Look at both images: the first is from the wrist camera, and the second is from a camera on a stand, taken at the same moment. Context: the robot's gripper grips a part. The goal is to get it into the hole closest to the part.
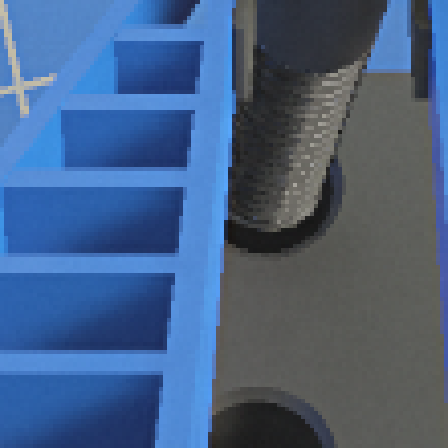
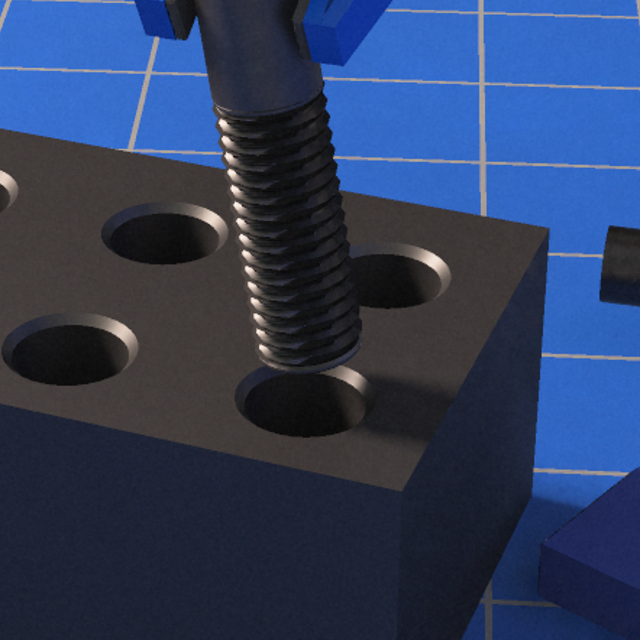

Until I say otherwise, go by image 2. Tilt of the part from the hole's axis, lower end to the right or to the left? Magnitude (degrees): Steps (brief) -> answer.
Lower end at [310, 348]
30 mm back along its center line: [269, 99]
If it were straight, that would be at [314, 102]
The difference has a component of 45.7 px to the left
At about 9.71 px/mm, that's 45.7 / 9.71 = 4.7 mm
Its tail end leans asin(4.7 / 30) = 9° that way, so its lower end points to the right
=> right, 9 degrees

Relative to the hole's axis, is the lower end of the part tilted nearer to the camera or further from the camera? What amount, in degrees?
nearer, 3 degrees

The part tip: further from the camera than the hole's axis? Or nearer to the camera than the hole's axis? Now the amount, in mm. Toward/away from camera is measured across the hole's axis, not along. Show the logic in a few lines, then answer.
Image 2: lower end at [310, 348], hole at [305, 397]
Image 1: lower end at [263, 175], hole at [265, 186]
Let g be the gap along the axis, d the offset away from image 2's camera, and s the offset to the right in image 2
s ≈ 0.5 mm
In image 2 it looks 5.3 mm out along the axis: 0.83 g + 0.55 d = 5.3
In image 1 it looks 1.0 mm out along the axis: 0.43 g - 0.88 d - 0.21 s = 1.0
Solving: g = 5.5 mm, d = 1.4 mm
=> further, 1.4 mm
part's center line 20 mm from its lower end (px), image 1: [293, 76]
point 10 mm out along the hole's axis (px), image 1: [263, 139]
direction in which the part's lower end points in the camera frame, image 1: [-0.16, 0.59, 0.79]
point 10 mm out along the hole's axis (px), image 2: [306, 319]
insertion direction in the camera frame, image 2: [0.01, 0.87, 0.49]
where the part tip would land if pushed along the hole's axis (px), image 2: [310, 390]
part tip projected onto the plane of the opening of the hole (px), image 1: [265, 200]

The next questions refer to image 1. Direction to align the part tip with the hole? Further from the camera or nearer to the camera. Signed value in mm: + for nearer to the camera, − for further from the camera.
-1.5

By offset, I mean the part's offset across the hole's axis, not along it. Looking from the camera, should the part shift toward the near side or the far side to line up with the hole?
Far side
